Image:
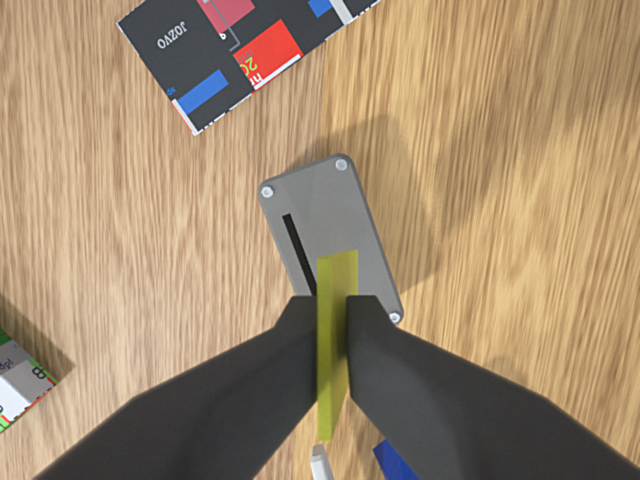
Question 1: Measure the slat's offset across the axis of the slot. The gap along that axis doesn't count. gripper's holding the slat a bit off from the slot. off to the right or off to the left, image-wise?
to the right
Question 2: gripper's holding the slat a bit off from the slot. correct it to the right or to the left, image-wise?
to the left
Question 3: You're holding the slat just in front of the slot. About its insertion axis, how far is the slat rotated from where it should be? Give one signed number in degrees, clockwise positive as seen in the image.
+19°
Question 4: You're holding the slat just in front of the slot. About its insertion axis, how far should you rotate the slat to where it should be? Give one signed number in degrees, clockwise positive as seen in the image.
-19°
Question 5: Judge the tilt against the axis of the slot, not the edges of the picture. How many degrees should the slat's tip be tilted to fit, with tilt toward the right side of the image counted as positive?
-9°
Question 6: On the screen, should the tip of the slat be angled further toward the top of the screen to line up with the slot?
Yes
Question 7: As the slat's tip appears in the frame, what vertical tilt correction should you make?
Tip tilted up
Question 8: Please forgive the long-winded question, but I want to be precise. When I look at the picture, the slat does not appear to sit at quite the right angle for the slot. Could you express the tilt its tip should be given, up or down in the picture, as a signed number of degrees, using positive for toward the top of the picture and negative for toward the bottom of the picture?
+9°
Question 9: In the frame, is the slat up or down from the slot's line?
It's down from the line in the frame.
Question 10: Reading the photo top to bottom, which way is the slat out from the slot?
Toward the bottom
